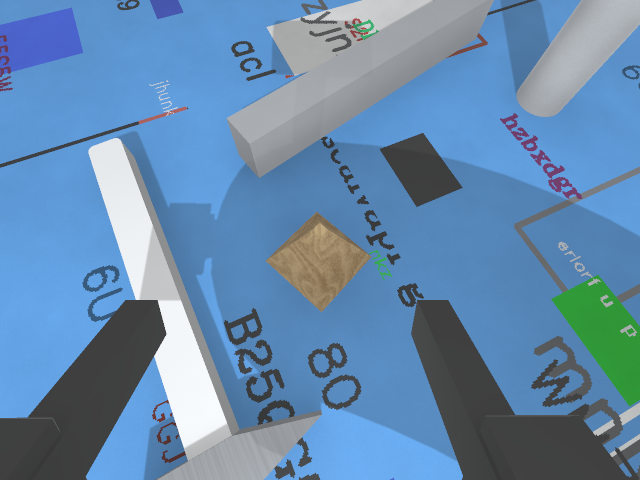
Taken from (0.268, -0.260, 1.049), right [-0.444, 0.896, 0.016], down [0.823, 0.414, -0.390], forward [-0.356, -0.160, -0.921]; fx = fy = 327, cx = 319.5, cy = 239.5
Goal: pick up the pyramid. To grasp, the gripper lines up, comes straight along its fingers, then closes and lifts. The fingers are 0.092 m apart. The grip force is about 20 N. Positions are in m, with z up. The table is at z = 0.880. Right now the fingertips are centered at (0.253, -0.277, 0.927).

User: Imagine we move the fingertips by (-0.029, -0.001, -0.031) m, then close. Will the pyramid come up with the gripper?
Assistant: No

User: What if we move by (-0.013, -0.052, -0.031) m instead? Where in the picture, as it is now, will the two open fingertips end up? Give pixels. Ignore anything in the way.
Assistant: (119, 254) and (306, 255)

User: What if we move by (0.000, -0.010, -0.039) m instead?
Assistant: (181, 321) and (372, 321)

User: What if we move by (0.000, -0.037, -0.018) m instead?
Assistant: (110, 285) and (322, 285)

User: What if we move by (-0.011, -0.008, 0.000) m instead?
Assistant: (163, 280) and (403, 281)
